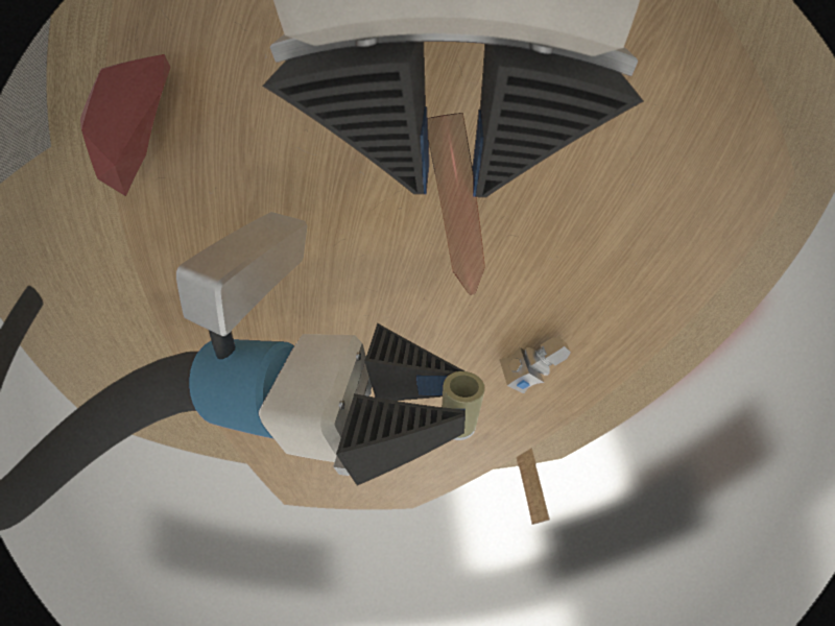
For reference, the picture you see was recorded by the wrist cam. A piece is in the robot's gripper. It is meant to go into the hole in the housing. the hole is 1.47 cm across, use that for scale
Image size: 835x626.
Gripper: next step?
Tilt the piece's tail end 11 degrees right, pivoting on its tip. Move the piece 2 mm right and 10 mm closer to the camera. Then slide it straight in.
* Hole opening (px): (464, 386)
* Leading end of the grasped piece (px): (471, 292)
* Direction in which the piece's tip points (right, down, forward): [0.19, 0.80, 0.58]
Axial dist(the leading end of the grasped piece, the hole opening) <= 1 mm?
No
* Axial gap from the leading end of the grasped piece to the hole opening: 48 mm
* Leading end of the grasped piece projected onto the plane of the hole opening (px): (462, 371)
